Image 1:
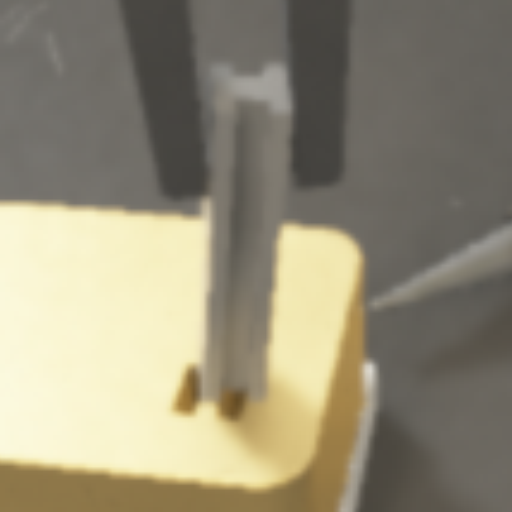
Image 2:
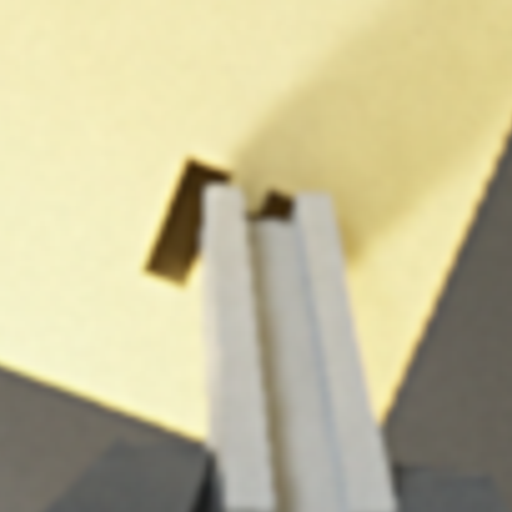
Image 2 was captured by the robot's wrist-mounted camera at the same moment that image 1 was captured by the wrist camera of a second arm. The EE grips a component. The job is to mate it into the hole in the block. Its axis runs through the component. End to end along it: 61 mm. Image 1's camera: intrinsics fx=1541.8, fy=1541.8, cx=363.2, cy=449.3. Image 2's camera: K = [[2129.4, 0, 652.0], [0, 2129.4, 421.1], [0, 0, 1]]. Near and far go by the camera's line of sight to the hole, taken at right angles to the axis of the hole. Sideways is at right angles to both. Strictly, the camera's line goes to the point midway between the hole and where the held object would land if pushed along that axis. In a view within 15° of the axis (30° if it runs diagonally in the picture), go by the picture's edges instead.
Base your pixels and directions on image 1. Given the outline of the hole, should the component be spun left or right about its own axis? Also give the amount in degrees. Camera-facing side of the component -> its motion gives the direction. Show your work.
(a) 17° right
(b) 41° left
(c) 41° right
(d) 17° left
Across its leading end, its midline runs from (200, 379) to (263, 378)
Matched to the hole, that would run from (200, 372) to (262, 384)
So it's rolled about 17° right
Answer: d
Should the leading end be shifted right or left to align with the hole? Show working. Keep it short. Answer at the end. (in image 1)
Leading end at (231, 378), hole at (212, 391)
Gap along the axis ≈ 2.1 mm
Pushed straight in, it lands at (233, 387)
Its miss has a component of 21.0 px right
Scale that way ≈ 5.82 px/mm
Offset = 21.0 / 5.82 = 3.6 mm
Answer: left
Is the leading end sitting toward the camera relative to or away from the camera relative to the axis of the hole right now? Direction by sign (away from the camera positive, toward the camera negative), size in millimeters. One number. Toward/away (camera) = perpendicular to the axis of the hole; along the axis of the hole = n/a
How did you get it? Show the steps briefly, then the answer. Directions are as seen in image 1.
Image 1: leading end at (231, 378), hole at (212, 391)
Image 2: leading end at (264, 246), hole at (226, 239)
Let g be the gap along the axis, d the offset away from image 1's camera, and s the offset to the right in image 1
s ≈ 3.6 mm
In image 1 it looks 1.7 mm out along the axis: 0.7 g + 0.71 d - 0.01 s = 1.7
In image 2 it looks -0.6 mm out along the axis: 0.31 g - 0.91 d - 0.28 s = -0.6
Solving: g = 2.2 mm, d = 0.3 mm
Answer: 0.3
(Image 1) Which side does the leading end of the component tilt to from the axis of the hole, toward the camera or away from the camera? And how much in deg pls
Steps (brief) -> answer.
Leading end at (231, 378)
50 mm back along its center line: (246, 150)
If it were straight, that would be at (198, 141)
The difference has a component of 12.3 px toward the camera
At about 4.16 px/mm, that's 12.3 / 4.16 = 3.0 mm
Its rear end leans asin(3.0 / 50) = 3° that way, so its leading end points away from the camera
Answer: 3° away
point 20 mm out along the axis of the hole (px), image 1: (199, 306)
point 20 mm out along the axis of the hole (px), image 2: (200, 310)
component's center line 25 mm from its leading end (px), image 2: (278, 358)
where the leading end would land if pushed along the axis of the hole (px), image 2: (266, 239)
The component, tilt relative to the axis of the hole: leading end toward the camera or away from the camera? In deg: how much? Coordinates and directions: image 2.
1° toward
